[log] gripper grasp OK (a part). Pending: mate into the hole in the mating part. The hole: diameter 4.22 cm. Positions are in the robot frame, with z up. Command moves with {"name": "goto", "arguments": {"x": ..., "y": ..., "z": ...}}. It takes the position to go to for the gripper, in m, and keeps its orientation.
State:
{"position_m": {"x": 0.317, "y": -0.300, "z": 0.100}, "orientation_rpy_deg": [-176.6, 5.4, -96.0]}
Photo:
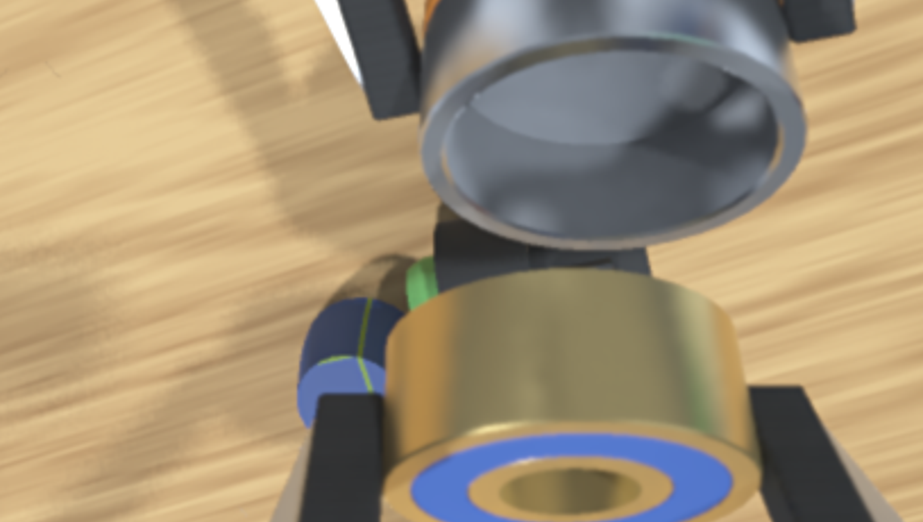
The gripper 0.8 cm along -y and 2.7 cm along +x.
{"name": "goto", "arguments": {"x": 0.344, "y": -0.308, "z": 0.100}}
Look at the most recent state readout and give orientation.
[-176.6, 5.4, -96.0]
